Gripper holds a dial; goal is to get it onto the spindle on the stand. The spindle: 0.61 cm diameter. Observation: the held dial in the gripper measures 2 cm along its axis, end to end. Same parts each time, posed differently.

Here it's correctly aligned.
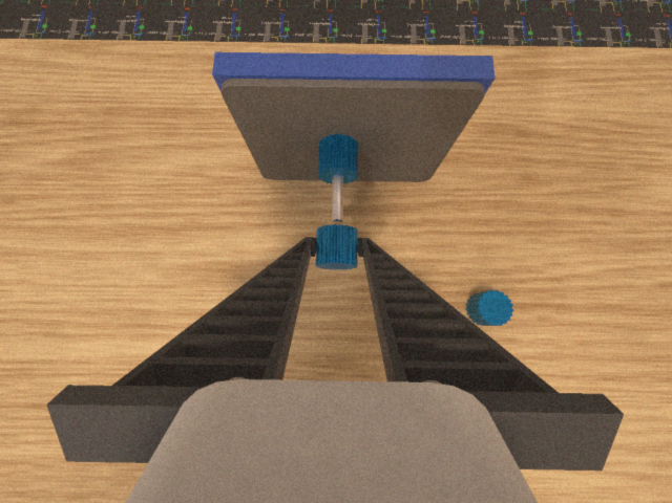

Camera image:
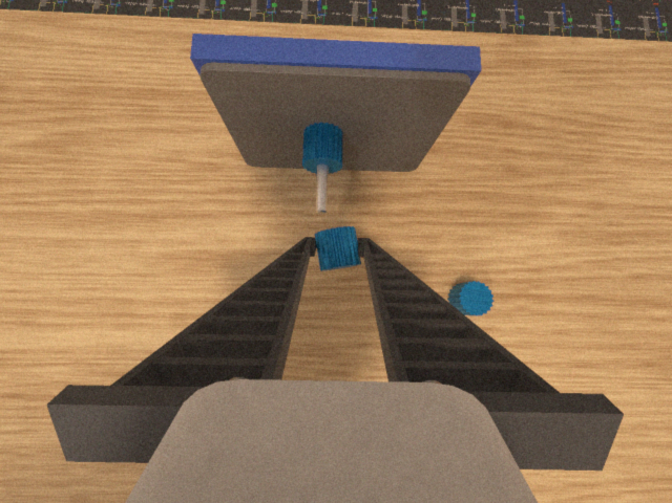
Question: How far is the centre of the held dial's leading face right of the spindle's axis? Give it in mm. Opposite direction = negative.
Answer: 7.4
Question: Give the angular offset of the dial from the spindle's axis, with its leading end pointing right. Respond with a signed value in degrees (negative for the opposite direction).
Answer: -10
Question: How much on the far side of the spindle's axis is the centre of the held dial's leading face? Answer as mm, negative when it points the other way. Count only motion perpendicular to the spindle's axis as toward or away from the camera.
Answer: 1.4
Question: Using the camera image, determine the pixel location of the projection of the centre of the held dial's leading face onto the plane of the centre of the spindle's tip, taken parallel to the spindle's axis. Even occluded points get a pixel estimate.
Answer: [335, 214]

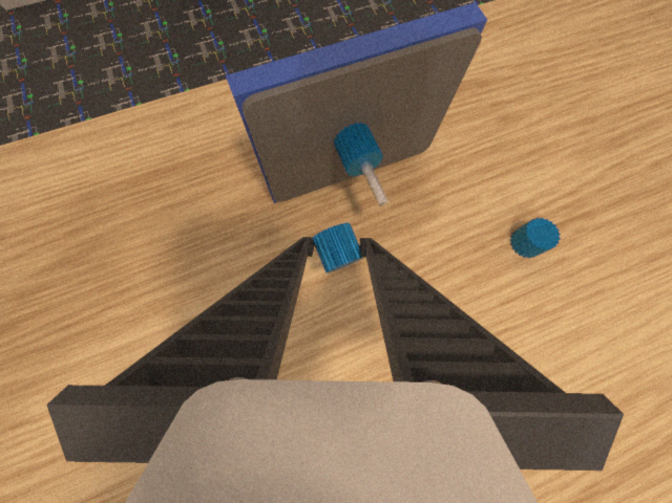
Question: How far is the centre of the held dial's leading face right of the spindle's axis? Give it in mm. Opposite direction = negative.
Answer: -31.6
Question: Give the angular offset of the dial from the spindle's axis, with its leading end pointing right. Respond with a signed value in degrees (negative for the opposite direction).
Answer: 1
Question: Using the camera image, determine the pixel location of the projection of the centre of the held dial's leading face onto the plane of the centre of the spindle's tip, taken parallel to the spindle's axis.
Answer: [329, 228]
